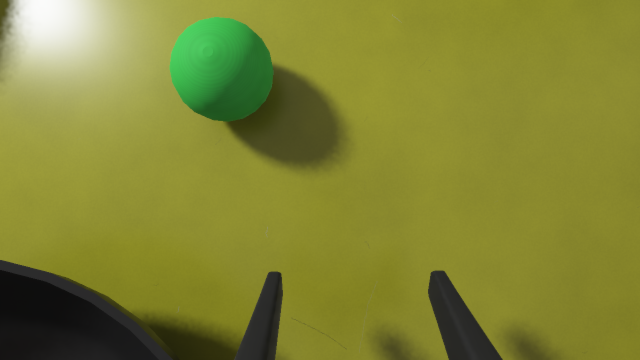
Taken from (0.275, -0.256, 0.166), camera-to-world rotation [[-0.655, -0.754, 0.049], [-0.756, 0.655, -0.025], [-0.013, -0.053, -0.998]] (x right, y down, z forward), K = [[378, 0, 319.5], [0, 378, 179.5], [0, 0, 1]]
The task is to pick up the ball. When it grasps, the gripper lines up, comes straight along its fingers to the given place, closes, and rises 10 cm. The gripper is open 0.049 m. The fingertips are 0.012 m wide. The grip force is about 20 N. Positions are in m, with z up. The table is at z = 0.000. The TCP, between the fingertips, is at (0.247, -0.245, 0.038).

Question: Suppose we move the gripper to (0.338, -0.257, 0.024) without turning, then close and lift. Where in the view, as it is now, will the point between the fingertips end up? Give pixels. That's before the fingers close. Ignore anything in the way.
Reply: (219, 74)

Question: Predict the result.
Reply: It's held firmly, and lifts cleanly.

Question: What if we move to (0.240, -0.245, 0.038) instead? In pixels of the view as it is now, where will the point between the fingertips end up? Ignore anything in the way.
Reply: (368, 301)
